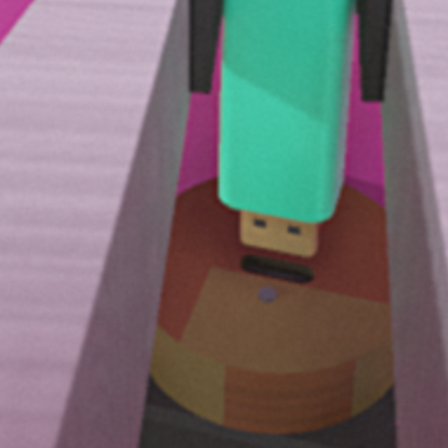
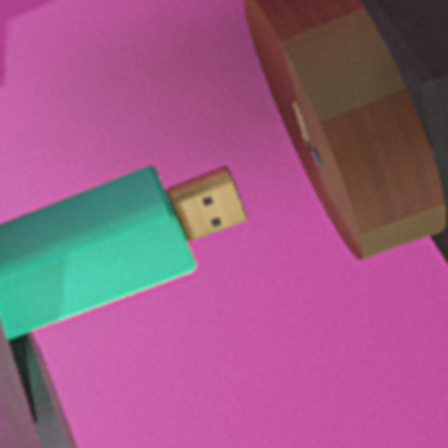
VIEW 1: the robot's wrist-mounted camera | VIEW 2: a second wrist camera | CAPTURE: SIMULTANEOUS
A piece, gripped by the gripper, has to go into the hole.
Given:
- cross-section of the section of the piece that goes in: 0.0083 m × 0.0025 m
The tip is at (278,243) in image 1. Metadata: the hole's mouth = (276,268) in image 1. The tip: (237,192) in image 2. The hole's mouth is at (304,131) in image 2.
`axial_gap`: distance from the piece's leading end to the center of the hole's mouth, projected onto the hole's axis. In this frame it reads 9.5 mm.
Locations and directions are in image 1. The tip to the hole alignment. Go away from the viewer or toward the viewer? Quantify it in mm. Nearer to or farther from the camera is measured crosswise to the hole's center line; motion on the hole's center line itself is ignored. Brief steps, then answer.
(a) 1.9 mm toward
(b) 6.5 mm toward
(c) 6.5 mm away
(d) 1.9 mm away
Image 1: tip at (278,243), hole at (276,268)
Image 2: tip at (237,192), hole at (304,131)
Let g be the gap along the axis, d the offset away from image 1's camera, and s the offset to the right in image 1
s ≈ 0.0 mm
In image 1 it looks 2.5 mm out along the axis: 0.73 g + 0.68 d = 2.5
In image 2 it looks 8.8 mm out along the axis: 0.99 g + 0.09 d - 0.06 s = 8.8
Solving: g = 9.5 mm, d = -6.5 mm
Answer: c
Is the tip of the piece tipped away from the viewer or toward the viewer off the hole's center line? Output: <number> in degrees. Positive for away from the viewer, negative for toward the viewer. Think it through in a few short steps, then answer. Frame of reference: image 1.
Tip at (278,243)
20 mm back along its center line: (286,84)
If it were straight, that would be at (287,84)
The difference has a component of 0.0 px away from the viewer
At about 5.92 px/mm, that's 0.0 / 5.92 = 0.0 mm
Its back end leans asin(0.0 / 20) = 0° that way
Answer: 0
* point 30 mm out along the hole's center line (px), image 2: (54,227)
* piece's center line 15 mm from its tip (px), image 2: (108,242)
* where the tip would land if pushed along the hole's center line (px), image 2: (323,160)
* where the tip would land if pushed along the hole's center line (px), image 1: (274,311)
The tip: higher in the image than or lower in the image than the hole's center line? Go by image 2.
lower
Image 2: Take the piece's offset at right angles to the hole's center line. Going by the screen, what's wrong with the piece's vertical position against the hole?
It's low
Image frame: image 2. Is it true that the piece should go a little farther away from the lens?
Yes
